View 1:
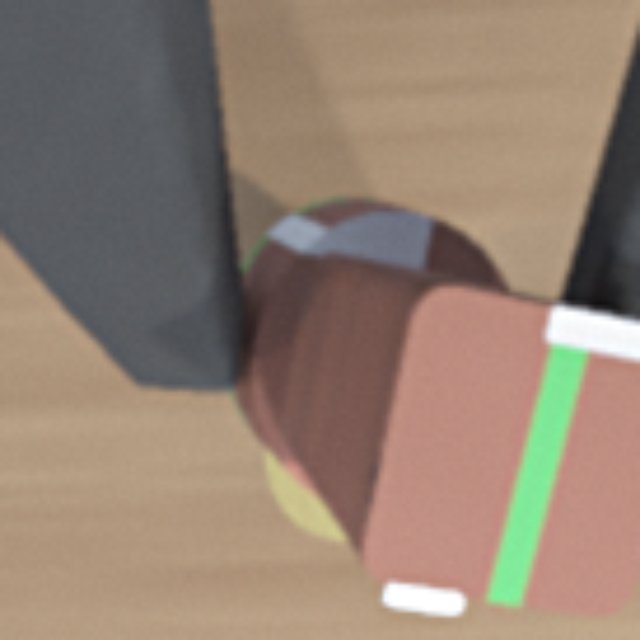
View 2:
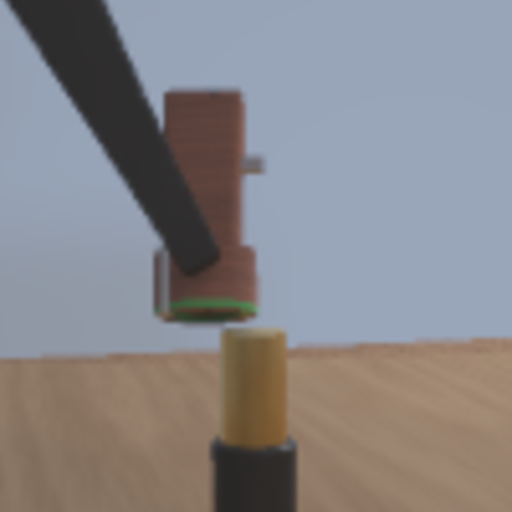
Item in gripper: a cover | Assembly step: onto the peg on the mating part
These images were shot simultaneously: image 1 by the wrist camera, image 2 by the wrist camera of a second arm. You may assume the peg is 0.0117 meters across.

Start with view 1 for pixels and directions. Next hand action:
Swing the cover's back end 15.6 deg left, pivoting on its leading end. Move the cover 8.4 mm down in the image. Then push it straight on.
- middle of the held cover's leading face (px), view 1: x=348, y=342
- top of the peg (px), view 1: x=343, y=460
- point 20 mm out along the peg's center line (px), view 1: x=331, y=523
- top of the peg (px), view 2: x=253, y=330
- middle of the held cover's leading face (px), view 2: x=206, y=316
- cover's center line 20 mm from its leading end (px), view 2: x=205, y=206
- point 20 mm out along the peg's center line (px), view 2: x=254, y=217
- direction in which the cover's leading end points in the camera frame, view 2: [0.04, 0.99, -0.17]
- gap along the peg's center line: 2.5 mm
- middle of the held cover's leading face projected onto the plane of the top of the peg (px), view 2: x=206, y=331
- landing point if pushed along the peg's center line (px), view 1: x=349, y=337
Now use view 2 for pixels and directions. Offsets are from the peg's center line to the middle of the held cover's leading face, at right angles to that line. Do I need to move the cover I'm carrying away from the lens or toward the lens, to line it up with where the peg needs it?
I need to move it away from the lens.
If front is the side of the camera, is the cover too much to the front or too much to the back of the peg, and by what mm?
Too much to the front, 0.7 mm.
